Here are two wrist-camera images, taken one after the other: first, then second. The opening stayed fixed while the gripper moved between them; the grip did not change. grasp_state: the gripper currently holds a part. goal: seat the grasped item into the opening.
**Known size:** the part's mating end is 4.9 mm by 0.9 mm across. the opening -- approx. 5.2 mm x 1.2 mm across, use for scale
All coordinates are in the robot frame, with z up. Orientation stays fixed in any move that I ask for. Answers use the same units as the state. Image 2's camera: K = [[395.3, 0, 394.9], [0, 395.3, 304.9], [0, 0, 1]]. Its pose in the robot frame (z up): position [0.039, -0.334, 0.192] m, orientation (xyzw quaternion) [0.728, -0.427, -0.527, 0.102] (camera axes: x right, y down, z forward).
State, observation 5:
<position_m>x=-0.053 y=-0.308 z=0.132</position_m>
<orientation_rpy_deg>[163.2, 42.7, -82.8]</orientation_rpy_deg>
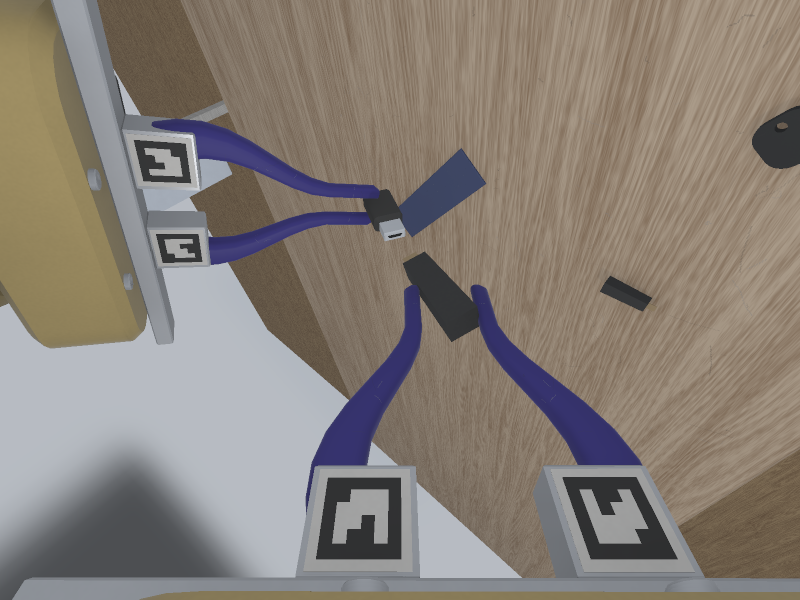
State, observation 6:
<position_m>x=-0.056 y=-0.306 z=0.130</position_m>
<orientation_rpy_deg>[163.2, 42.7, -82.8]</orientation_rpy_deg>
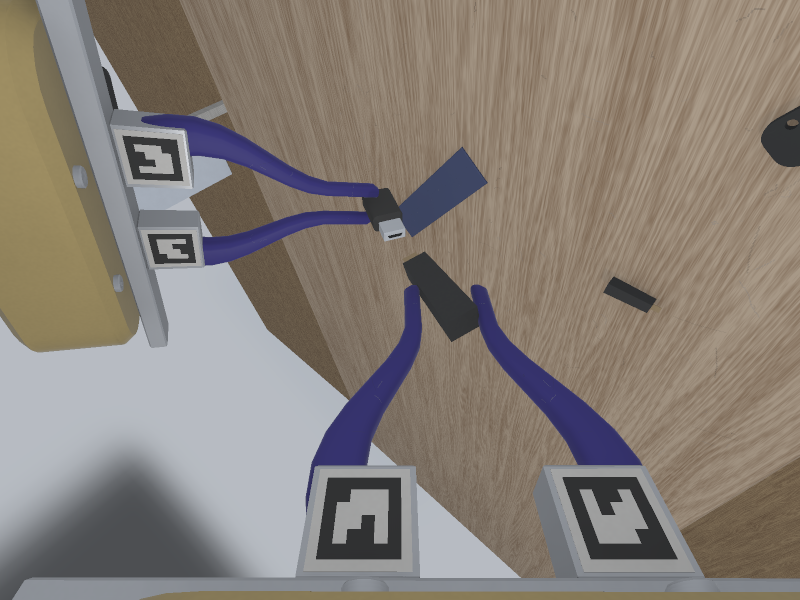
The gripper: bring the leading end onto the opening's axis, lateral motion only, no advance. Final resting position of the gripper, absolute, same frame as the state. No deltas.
x=-0.056 y=-0.305 z=0.131
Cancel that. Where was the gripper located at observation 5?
x=-0.053 y=-0.308 z=0.132
